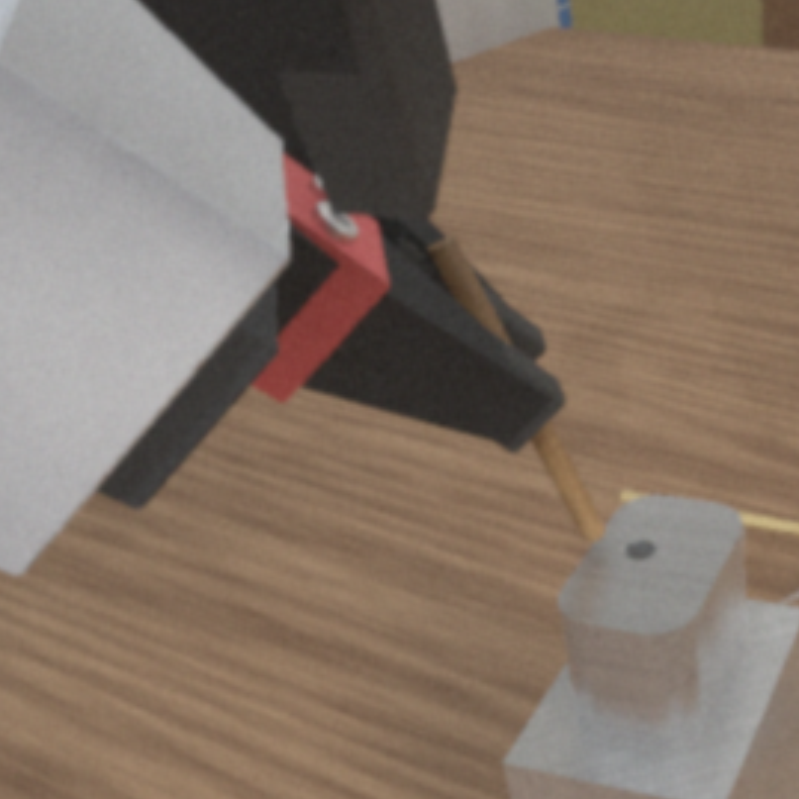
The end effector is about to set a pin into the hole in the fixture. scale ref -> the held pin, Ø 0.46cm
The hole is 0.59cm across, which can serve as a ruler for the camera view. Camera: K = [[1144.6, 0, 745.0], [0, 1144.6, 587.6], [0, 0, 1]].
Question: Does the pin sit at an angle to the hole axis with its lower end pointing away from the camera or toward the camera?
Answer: Toward
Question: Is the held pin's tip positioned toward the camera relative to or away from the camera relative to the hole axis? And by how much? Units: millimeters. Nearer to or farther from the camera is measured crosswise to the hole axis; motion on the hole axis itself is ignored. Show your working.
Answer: Lower end at (598, 539), hole at (640, 549)
Gap along the axis ≈ 1.3 mm
Pushed straight in, it lands at (598, 545)
Its miss has a component of 9.0 px away from the camera
Scale that way ≈ 3.24 px/mm
Offset = 9.0 / 3.24 = 2.8 mm
Answer: 2.8 mm away
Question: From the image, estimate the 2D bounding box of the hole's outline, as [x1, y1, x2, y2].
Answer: [623, 539, 656, 559]
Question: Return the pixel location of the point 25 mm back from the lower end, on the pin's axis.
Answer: (534, 419)
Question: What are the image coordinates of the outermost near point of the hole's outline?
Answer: (641, 559)
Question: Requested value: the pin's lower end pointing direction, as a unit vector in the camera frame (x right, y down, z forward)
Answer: [0.36, 0.79, 0.50]
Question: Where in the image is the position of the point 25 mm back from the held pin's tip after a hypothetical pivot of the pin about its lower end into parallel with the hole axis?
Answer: (581, 416)
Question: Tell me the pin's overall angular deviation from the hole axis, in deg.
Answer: 20
